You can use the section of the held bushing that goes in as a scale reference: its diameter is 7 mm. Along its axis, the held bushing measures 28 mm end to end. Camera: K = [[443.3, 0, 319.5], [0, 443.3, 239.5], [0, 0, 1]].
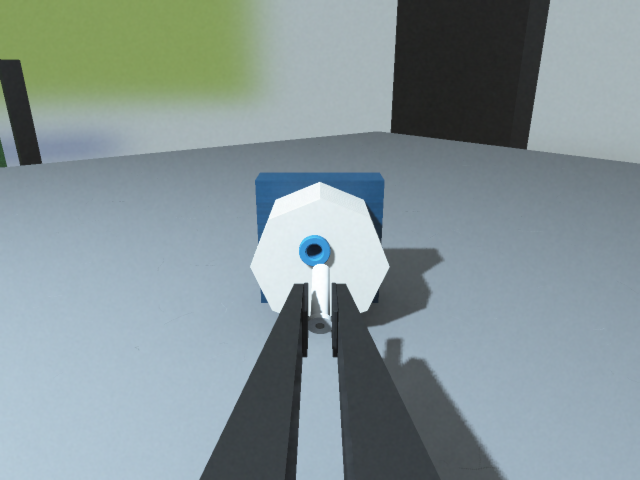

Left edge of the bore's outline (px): x=306, y=252
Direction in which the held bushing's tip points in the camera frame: [0.02, -0.66, 0.75]

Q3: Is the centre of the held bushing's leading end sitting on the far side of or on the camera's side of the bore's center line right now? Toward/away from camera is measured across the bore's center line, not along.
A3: Camera's side
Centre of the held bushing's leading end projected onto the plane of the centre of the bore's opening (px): x=321, y=235
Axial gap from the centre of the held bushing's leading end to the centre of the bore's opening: 42 mm
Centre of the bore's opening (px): x=314, y=252

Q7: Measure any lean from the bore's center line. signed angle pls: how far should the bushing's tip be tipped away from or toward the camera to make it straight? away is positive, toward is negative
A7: +21°

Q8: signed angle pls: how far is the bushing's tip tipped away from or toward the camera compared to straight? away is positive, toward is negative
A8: -21°
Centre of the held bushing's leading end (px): x=321, y=270

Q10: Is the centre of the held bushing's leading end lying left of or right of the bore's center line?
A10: Right

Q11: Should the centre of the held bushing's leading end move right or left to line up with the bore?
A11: Left
